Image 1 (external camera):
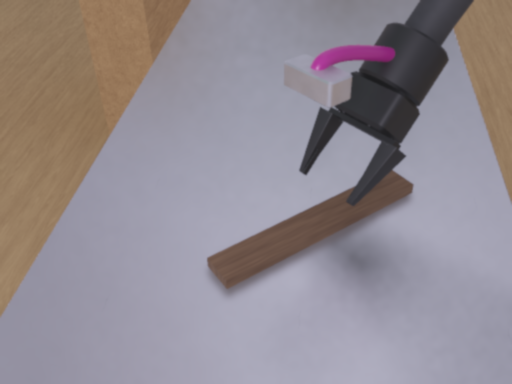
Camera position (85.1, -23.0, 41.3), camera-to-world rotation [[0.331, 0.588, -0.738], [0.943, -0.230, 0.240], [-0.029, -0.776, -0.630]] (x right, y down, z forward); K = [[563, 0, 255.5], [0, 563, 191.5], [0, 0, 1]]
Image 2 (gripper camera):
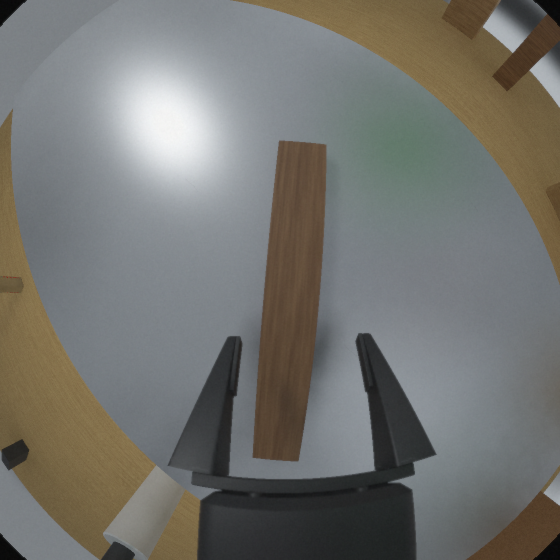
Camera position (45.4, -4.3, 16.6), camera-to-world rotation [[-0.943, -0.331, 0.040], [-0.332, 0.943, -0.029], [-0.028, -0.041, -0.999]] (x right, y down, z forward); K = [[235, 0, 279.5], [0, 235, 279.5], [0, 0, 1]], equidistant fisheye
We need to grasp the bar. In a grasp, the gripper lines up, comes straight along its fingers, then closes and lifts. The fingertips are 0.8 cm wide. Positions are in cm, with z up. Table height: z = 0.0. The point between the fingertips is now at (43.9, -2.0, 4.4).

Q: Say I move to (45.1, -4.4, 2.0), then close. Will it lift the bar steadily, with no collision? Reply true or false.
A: false

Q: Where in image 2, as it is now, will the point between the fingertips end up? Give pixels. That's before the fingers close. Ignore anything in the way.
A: (292, 290)

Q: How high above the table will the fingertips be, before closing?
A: 2.0 cm

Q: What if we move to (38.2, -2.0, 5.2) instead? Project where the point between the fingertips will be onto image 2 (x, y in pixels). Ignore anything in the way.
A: (397, 371)

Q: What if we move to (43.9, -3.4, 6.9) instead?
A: (314, 321)
